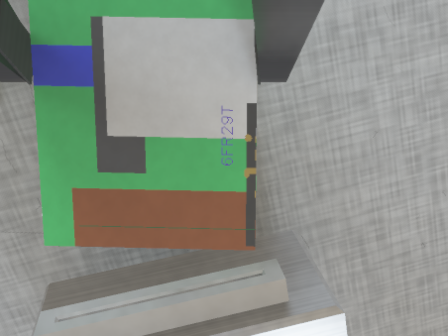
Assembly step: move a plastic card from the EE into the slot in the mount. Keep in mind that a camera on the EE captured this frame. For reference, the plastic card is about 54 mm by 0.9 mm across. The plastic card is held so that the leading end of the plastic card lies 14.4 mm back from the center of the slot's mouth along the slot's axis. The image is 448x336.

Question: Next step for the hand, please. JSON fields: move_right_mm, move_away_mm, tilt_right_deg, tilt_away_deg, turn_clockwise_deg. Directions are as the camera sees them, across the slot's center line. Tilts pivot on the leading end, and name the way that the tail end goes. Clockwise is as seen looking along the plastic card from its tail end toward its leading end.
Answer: {"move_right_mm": -0.1, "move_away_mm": 0.1, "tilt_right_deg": -13, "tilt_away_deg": -11, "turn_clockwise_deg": -12}
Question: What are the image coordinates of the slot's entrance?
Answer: (162, 295)
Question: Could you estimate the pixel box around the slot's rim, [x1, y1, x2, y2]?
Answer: [59, 271, 260, 320]
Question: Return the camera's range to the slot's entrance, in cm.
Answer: 15.9 cm
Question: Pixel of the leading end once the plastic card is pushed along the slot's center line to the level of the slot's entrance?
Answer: (162, 295)
